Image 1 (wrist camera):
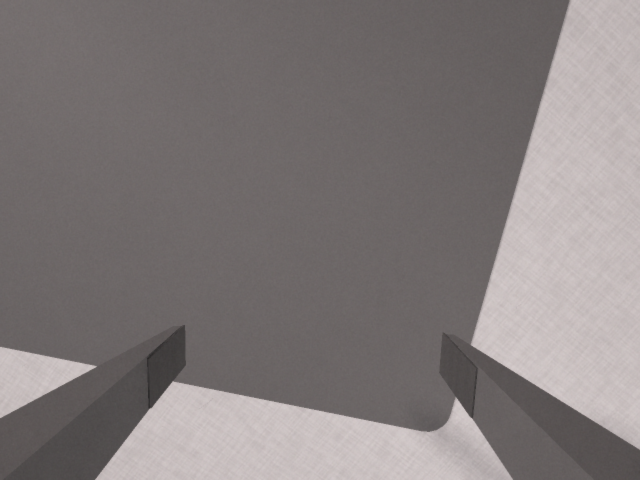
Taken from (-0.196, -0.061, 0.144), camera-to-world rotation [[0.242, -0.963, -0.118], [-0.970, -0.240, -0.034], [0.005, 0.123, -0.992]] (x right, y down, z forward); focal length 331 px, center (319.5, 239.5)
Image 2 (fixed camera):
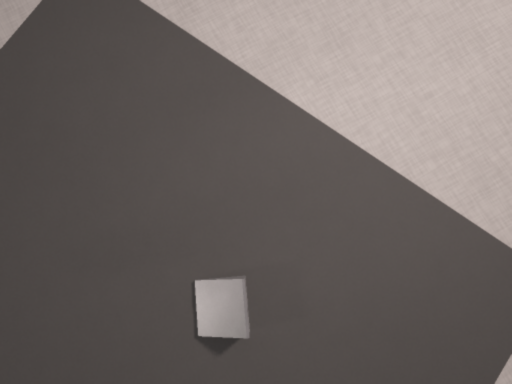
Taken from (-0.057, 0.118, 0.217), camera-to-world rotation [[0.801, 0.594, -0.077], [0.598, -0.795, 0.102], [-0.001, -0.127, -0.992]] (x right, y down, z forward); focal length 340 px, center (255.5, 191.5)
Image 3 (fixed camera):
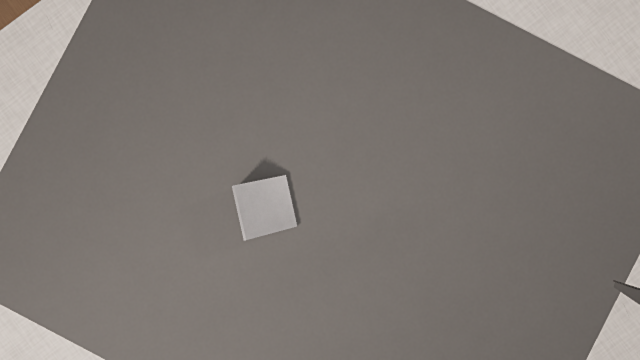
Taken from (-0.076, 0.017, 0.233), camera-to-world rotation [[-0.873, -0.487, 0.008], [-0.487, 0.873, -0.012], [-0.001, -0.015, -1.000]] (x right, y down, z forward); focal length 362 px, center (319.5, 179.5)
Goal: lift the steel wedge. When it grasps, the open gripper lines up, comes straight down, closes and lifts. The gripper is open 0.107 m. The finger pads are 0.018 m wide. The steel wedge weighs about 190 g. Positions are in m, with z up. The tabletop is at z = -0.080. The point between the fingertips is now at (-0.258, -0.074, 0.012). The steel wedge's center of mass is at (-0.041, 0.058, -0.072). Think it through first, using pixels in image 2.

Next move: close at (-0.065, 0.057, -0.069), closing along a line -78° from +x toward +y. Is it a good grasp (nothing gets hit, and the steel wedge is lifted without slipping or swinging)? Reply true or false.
Open fingertips: (173, 352) and (231, 230)
Their height above the table: 0.011 m
Way in: clear.
The fingers overlap it by 0.002 m from their tips.
They meet a corner or a slope.
That's too steep for friction to hold.
Answer: false
